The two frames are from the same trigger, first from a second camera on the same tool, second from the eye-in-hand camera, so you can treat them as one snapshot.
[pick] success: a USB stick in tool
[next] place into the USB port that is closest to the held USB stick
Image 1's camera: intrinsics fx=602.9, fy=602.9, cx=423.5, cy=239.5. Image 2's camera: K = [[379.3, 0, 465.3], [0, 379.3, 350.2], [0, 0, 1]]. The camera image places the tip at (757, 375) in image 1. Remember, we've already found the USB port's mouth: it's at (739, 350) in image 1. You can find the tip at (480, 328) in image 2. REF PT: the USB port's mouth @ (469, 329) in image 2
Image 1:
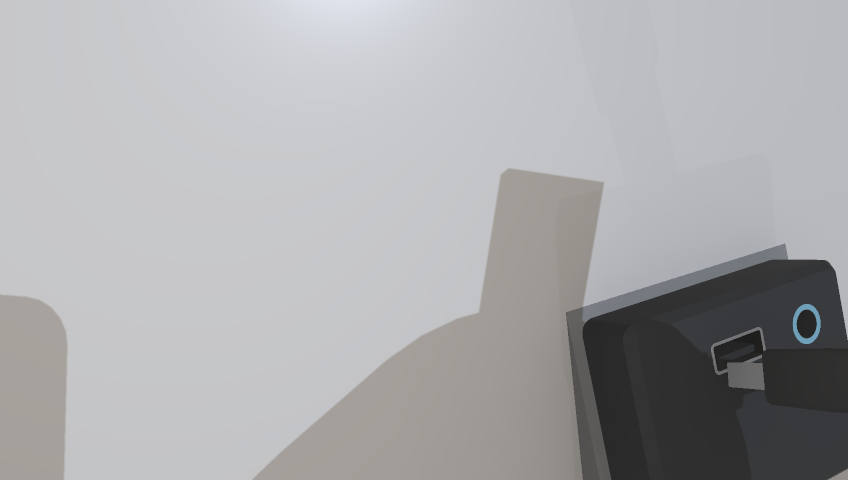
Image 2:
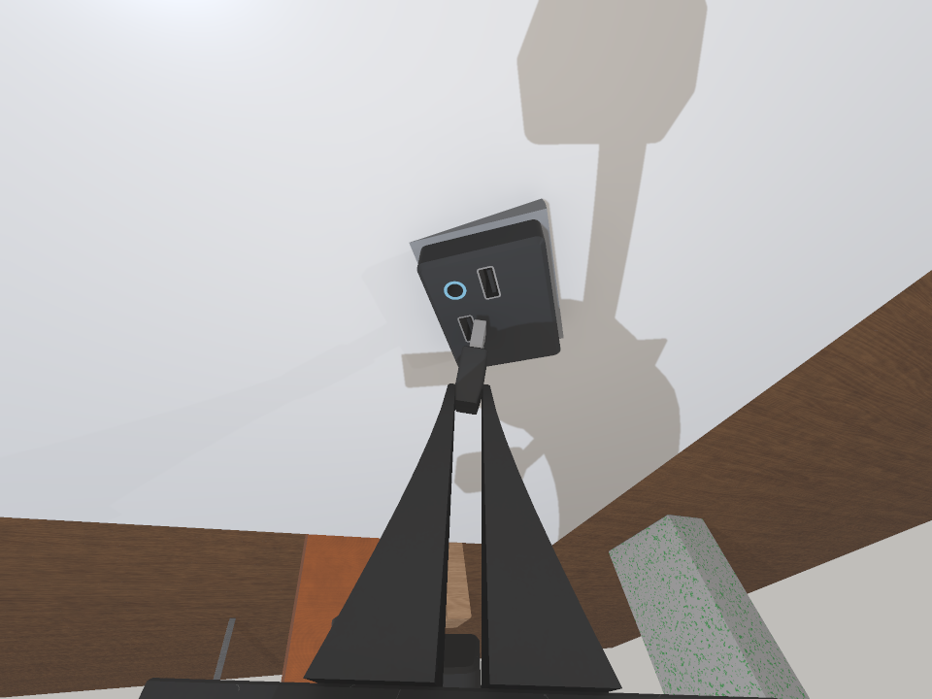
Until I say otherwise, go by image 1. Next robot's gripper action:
Swing the USB stick's tail end 6° toward the bottom of the picture and 18° further from the camera, pivoting on its tip. Twist it 16° anticlockwise, as seen from its tail end. Shift the USB stick 3.9 mm toward the top of the picture and 3.1 mm nearer to the camera. Then slide it straight in.
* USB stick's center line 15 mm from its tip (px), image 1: (815, 377)
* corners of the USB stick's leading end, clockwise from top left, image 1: (726, 362), (787, 363), (789, 387), (728, 387)
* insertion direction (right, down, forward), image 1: [-0.37, 0.03, 0.93]
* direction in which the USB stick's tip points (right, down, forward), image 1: [-0.08, 0.19, 0.98]
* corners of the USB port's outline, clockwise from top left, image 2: (458, 318), (470, 316), (478, 339), (467, 341)
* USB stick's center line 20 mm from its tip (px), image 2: (471, 375)
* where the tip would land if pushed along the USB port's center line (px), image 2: (480, 324)
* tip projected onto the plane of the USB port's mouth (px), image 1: (748, 373)
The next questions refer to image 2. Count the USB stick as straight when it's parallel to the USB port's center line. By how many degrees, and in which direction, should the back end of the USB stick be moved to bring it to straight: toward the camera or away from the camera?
17°, toward the camera
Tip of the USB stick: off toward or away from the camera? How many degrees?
Toward, 17°
